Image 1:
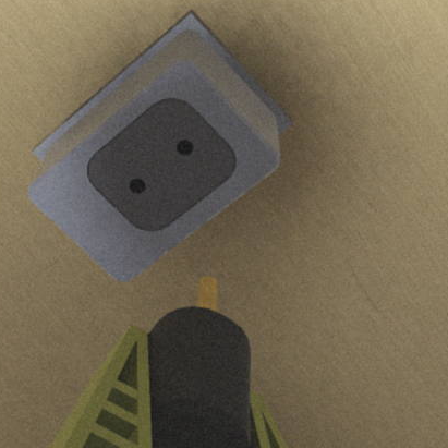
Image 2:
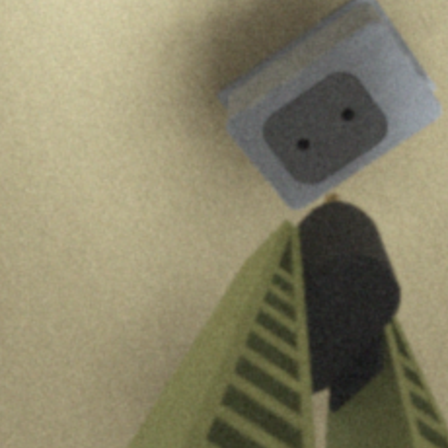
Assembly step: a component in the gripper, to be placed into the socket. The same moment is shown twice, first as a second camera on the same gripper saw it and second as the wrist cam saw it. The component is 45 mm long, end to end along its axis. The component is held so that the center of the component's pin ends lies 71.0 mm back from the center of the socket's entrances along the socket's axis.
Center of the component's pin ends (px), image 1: (184, 312)
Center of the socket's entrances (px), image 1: (160, 167)
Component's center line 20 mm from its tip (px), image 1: (176, 376)
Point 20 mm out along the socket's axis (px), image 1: (154, 198)
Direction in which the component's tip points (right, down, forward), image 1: [0.08, -0.44, 0.89]
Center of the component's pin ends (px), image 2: (308, 226)
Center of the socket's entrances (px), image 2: (325, 129)
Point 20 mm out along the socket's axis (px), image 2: (331, 152)
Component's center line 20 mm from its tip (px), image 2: (315, 266)
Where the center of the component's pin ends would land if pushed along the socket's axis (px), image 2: (294, 124)
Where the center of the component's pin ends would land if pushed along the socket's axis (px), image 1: (198, 170)

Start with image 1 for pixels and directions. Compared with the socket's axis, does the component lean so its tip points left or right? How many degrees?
0 degrees

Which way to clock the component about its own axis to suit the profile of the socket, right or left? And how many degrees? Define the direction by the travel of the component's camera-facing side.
Right, 15 degrees

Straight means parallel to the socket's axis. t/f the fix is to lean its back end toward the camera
true

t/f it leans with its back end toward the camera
false

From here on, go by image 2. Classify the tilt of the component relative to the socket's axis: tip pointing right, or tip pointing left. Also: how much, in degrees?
Left, 2 degrees

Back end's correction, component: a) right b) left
b

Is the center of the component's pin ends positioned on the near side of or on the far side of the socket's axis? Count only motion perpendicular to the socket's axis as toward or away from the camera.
Near side

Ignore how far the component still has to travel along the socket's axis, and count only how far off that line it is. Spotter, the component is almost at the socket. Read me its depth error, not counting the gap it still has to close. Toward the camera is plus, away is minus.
+3.9 mm
